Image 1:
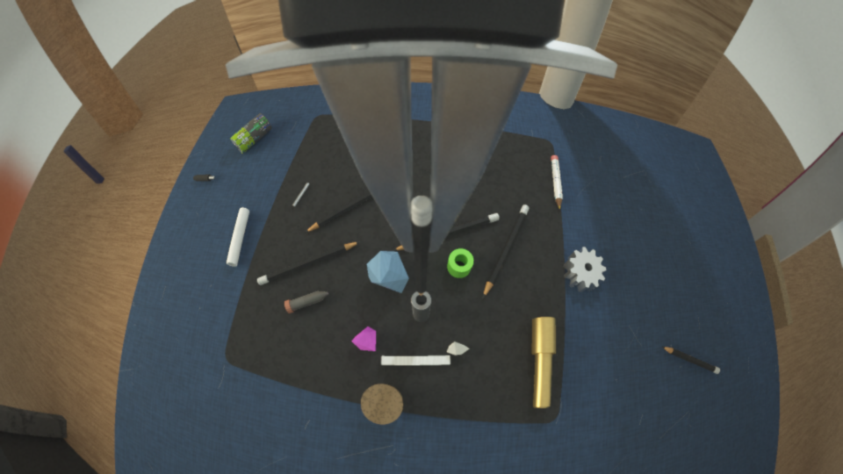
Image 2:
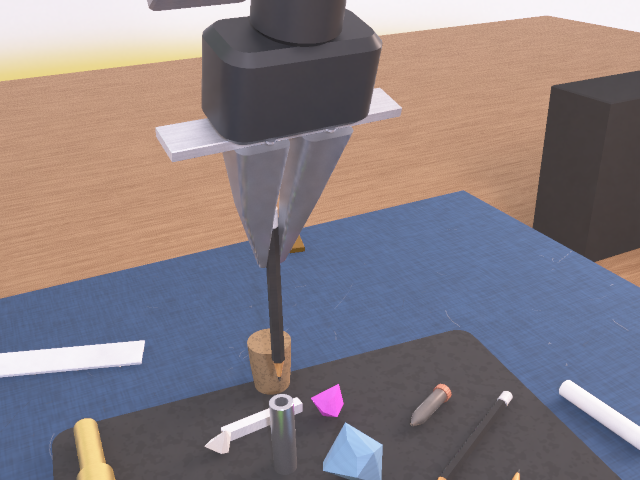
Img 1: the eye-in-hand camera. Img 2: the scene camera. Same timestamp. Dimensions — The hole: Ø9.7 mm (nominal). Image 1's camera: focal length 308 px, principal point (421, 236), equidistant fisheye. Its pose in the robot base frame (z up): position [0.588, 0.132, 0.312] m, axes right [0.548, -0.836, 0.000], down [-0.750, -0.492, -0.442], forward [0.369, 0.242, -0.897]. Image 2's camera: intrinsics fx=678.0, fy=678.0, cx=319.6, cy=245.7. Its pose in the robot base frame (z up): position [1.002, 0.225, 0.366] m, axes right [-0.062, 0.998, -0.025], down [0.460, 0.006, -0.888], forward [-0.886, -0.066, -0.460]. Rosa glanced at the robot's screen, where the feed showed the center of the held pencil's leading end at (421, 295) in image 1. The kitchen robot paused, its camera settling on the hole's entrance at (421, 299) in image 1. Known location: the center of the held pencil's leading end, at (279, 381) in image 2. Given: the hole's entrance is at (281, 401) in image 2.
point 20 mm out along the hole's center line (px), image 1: (421, 293)
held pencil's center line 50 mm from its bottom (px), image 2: (276, 319)

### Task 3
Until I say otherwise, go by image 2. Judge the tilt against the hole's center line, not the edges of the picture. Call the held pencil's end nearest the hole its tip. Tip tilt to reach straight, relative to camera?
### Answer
2° toward the camera.

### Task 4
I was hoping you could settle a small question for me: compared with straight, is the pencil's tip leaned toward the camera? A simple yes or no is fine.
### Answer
No
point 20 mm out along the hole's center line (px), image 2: (279, 378)
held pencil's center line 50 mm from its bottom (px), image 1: (421, 272)
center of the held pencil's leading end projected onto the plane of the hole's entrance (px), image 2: (280, 400)

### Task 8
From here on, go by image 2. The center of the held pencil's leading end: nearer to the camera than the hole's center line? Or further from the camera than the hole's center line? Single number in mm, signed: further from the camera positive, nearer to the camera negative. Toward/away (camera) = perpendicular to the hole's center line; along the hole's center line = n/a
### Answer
0.9
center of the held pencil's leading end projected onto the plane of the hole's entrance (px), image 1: (421, 300)
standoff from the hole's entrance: 17.1 mm
